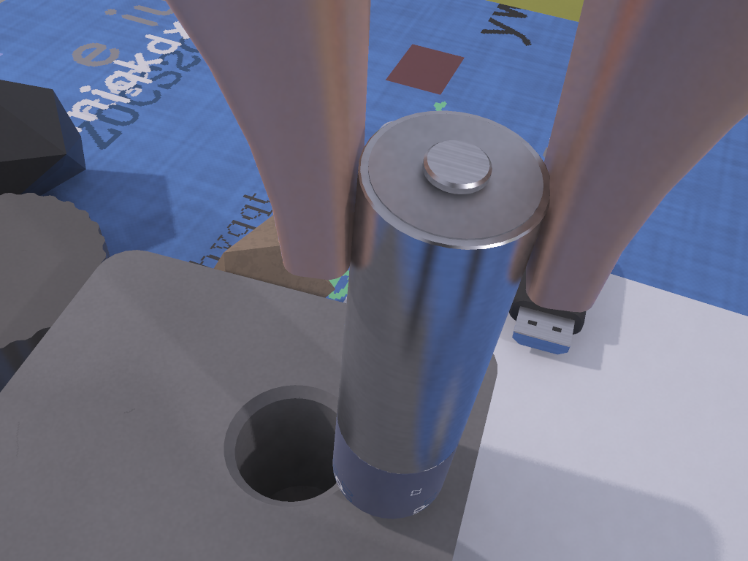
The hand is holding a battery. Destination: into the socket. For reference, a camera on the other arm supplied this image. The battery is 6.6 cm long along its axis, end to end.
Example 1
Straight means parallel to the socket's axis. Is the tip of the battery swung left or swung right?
It's swung left.
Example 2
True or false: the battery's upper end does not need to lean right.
true
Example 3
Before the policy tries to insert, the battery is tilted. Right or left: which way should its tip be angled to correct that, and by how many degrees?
Right, 2.3 degrees
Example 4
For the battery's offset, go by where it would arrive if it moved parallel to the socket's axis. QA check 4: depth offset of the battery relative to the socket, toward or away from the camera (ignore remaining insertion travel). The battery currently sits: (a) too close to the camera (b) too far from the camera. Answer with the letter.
a
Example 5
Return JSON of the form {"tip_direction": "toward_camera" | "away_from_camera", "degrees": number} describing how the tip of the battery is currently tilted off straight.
{"tip_direction": "away_from_camera", "degrees": 4.6}
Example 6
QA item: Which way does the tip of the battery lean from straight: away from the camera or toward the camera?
The tip leans 4.6° away from the camera.
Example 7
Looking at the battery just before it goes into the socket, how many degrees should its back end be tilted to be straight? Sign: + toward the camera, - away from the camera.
-4.6°
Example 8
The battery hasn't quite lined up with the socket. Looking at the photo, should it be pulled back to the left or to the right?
It should be pulled back to the left.
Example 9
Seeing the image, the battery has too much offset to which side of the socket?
The right
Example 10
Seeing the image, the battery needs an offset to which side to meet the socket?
The left
